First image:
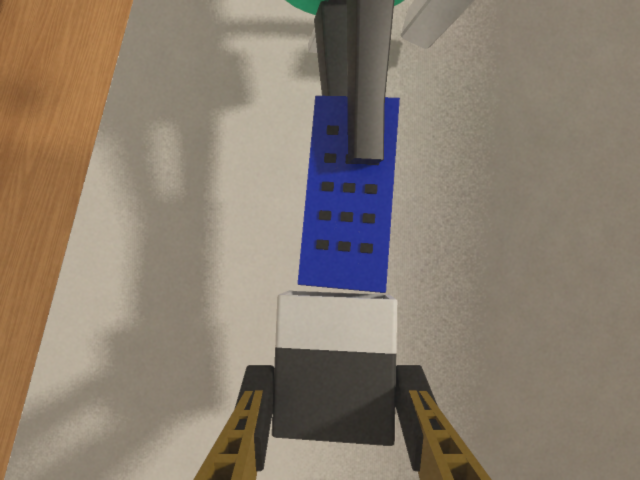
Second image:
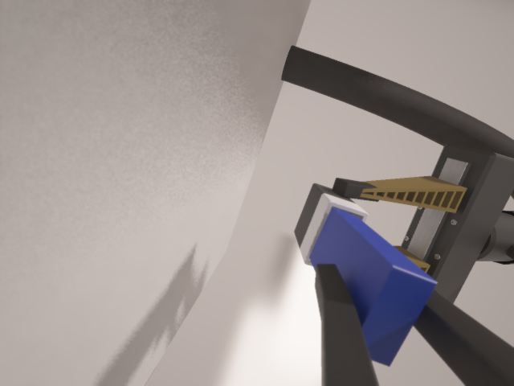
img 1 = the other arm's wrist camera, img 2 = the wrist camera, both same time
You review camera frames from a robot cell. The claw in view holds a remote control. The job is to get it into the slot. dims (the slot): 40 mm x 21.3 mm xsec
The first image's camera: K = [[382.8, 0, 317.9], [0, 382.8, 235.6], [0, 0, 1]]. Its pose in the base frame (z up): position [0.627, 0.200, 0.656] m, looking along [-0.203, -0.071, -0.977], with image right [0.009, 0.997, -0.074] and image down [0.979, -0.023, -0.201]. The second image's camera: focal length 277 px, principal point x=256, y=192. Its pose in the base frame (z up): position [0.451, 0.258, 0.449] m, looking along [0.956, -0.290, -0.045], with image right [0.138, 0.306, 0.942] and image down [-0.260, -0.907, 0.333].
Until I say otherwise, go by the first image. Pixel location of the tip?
x=342, y=288

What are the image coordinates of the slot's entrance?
x=337, y=294

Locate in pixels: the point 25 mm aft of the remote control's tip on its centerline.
x=347, y=229

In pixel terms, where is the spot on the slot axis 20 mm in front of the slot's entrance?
x=339, y=245

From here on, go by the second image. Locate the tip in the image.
x=332, y=236

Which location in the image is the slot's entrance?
x=335, y=239

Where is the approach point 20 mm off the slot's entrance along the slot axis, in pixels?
x=345, y=254

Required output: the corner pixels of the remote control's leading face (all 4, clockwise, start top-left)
x=332, y=207, x=355, y=216, x=332, y=265, x=309, y=256

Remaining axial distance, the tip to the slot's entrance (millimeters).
2.4 mm

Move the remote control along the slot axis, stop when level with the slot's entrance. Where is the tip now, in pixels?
x=331, y=235

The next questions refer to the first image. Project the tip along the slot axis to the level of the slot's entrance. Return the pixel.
x=342, y=294

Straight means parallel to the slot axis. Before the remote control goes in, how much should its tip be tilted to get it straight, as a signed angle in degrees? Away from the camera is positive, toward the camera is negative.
+1.7°

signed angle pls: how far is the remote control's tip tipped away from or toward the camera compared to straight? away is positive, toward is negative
-1.7°

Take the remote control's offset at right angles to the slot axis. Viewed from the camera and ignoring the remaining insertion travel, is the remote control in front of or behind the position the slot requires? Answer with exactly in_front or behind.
behind

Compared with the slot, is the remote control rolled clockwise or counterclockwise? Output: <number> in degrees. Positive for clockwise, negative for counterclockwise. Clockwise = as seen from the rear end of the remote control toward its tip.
2.7

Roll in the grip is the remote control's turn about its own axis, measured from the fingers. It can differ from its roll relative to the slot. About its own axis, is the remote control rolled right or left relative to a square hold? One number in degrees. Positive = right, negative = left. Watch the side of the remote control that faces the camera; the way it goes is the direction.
-21.1

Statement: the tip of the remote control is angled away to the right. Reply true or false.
false

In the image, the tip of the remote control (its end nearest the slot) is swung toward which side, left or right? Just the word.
left
